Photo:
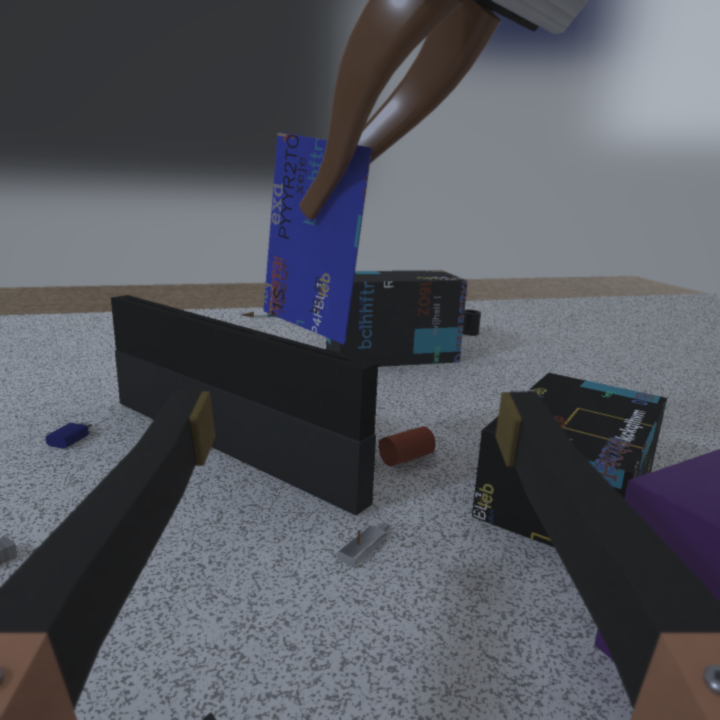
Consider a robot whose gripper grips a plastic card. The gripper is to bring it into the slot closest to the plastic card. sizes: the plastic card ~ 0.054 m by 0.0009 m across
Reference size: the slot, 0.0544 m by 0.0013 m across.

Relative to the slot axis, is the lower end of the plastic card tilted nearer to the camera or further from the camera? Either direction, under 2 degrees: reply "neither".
Further
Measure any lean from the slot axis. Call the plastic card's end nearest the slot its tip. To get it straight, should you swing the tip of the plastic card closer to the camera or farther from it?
closer
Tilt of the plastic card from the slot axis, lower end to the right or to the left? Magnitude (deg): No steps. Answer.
5 degrees left
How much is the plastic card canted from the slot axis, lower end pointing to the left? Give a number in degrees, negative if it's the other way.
5
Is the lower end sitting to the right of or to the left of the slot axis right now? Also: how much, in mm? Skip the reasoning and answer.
2.7 mm left
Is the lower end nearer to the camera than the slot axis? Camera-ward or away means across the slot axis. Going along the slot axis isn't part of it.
Yes
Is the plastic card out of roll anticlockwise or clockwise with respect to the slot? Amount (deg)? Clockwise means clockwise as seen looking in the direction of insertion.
0 degrees
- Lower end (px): (302, 327)
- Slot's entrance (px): (307, 348)
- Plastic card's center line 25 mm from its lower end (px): (307, 277)
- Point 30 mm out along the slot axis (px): (307, 289)
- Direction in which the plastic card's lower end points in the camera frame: [-0.14, 0.92, 0.36]
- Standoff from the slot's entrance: 12.0 mm
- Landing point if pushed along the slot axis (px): (301, 350)
